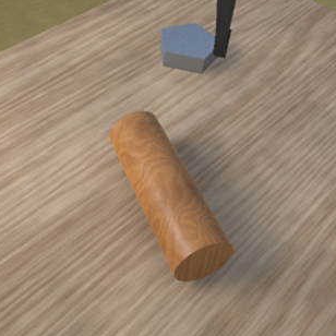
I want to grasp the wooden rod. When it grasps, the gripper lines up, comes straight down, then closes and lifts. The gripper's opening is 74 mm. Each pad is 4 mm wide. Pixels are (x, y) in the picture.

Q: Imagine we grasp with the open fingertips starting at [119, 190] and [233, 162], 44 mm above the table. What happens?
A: The fingers miss it, and close on air.
